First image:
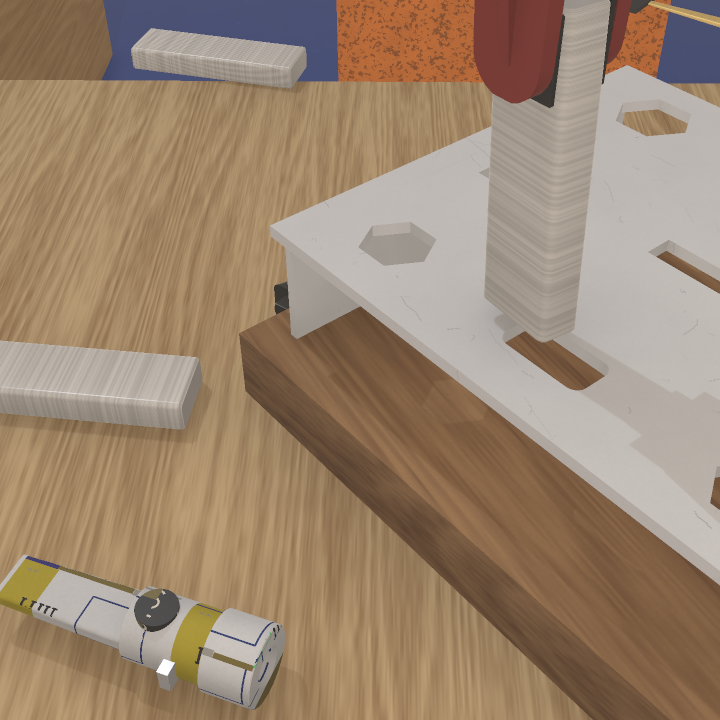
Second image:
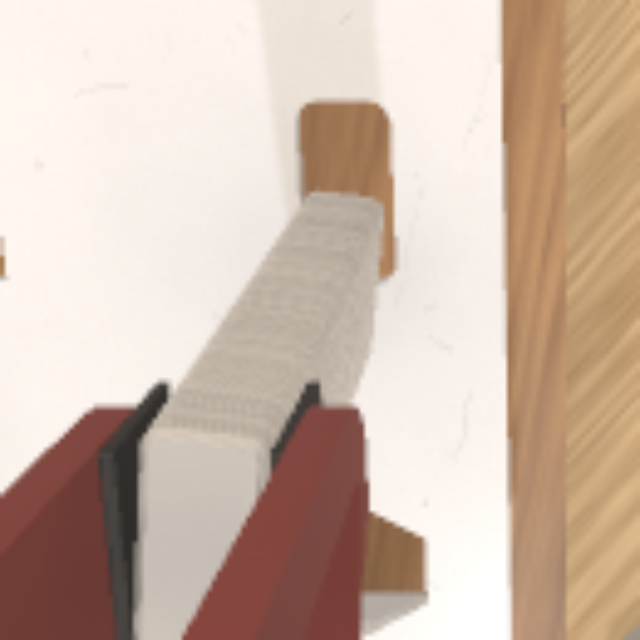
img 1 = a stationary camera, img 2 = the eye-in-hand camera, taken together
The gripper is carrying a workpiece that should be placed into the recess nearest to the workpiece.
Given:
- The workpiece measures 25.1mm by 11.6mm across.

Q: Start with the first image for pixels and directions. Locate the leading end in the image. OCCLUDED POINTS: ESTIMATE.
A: (528, 313)
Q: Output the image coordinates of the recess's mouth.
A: (554, 353)
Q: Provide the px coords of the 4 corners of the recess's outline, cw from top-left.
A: (496, 337), (534, 315), (614, 369), (576, 394)
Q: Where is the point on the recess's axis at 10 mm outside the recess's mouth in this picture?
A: (559, 322)
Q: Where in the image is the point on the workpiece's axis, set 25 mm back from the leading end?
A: (534, 229)
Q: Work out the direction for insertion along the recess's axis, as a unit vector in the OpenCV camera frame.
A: [0.01, 0.74, 0.67]
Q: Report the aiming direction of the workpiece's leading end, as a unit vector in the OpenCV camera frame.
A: [0.04, 0.78, 0.63]
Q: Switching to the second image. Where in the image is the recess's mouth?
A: (346, 195)
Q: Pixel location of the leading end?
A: (339, 275)
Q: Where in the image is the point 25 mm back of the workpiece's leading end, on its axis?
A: (308, 336)
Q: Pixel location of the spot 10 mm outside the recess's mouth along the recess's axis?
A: (335, 209)
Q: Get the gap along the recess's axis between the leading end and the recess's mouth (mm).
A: 5.6
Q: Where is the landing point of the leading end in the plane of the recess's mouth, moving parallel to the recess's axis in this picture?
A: (344, 265)
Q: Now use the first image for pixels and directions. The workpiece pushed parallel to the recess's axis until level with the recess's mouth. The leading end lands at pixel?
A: (526, 330)
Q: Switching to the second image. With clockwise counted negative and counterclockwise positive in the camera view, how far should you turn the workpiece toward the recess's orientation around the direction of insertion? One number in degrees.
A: +7.9°
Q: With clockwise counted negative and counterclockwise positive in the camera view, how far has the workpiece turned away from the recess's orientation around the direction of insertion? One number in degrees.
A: -7.9°
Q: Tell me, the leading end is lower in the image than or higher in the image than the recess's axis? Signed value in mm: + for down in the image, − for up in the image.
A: 10.7
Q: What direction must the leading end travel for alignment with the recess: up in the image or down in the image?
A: up
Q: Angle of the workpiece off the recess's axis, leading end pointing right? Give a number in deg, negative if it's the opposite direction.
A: 0.5
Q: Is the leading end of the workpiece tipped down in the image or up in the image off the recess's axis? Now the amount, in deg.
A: 3.4° up
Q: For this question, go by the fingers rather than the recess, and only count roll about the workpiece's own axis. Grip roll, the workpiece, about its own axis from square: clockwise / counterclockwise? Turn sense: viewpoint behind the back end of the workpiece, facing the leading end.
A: clockwise
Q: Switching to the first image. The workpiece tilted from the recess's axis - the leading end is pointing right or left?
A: right
